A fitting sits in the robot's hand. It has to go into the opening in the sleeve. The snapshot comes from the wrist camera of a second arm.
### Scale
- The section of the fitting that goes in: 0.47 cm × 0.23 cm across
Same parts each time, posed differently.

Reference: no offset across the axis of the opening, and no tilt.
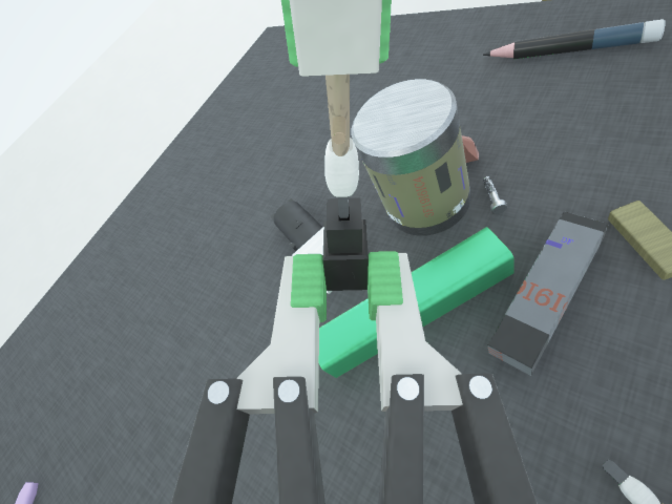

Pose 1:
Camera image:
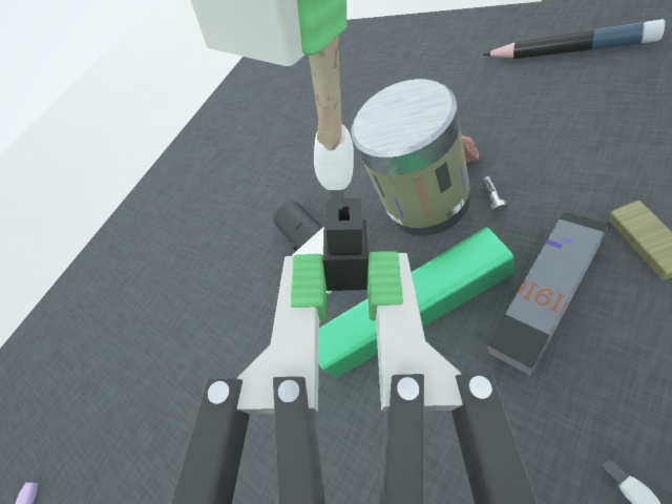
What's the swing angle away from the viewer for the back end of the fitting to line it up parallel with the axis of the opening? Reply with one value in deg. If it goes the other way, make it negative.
9
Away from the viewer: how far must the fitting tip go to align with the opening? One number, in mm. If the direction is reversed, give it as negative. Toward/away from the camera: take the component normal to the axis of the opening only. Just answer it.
4.7
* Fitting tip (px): (338, 203)
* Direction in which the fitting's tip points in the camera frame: [0.05, 0.51, 0.86]
